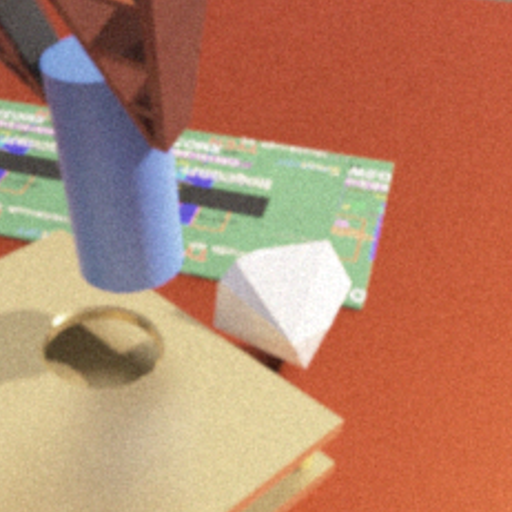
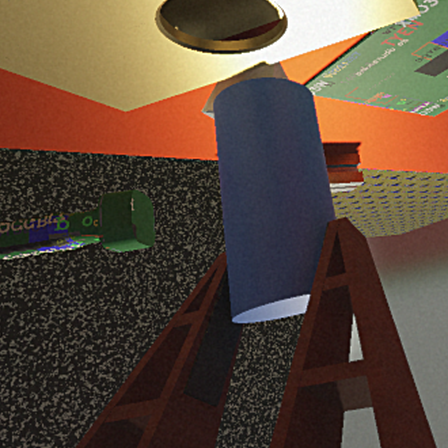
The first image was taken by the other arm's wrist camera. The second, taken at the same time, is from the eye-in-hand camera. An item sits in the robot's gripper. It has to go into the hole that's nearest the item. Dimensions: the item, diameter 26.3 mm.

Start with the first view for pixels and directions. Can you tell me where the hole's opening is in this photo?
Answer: [101, 344]
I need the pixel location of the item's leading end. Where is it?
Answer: [130, 260]
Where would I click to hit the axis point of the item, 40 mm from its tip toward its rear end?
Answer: [110, 117]
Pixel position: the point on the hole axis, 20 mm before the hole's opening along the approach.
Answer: [100, 282]
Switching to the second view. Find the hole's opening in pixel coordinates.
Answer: [225, 24]
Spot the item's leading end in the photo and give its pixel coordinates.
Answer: [265, 104]
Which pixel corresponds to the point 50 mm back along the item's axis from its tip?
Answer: [290, 284]
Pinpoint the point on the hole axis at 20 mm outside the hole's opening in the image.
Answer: [232, 92]
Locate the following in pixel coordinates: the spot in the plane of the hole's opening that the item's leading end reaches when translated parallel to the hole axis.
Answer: [257, 41]
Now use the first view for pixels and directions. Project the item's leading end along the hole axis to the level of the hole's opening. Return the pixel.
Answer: [130, 321]
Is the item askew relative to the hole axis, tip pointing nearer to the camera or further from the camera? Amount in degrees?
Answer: further, 1°
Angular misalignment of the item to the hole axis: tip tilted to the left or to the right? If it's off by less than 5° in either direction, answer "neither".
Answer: right
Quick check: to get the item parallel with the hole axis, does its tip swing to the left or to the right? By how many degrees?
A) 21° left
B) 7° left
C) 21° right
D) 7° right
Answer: B
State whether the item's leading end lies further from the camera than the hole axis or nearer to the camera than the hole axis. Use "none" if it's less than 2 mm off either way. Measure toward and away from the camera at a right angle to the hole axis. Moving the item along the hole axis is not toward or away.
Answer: further
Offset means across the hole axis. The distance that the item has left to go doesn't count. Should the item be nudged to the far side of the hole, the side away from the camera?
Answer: No
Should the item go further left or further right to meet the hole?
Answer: left
